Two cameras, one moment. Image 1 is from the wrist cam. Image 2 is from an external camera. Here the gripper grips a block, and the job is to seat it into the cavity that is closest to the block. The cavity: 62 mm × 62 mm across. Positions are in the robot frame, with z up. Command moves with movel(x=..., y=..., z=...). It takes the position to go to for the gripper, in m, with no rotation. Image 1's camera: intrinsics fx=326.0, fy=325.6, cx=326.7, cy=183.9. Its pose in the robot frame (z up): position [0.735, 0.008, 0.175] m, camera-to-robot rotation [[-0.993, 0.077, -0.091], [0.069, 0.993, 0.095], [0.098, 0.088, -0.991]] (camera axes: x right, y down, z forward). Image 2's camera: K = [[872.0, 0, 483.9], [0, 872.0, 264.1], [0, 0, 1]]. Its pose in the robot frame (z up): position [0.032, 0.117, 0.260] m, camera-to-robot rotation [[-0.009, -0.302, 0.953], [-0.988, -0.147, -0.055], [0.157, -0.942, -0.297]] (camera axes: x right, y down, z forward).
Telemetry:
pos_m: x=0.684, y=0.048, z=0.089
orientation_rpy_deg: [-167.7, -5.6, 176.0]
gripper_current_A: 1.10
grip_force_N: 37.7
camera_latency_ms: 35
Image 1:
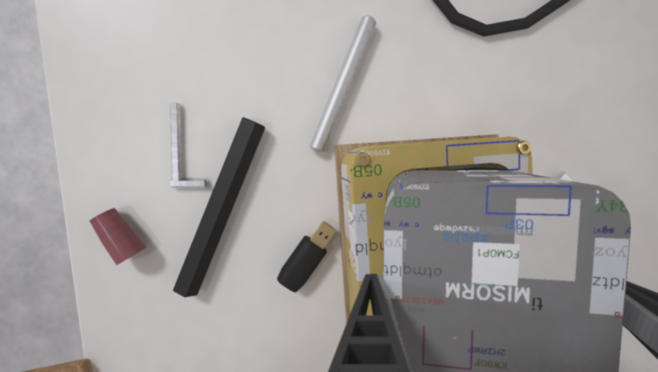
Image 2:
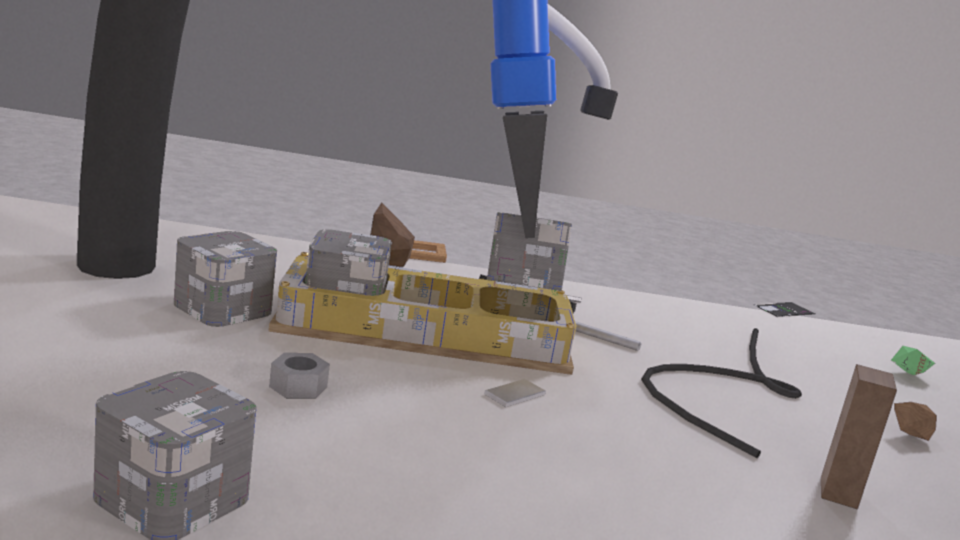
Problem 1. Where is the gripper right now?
x=0.684, y=0.048, z=0.089

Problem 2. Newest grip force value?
37.7 N

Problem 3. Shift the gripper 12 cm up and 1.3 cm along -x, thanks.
movel(x=0.671, y=0.048, z=0.209)
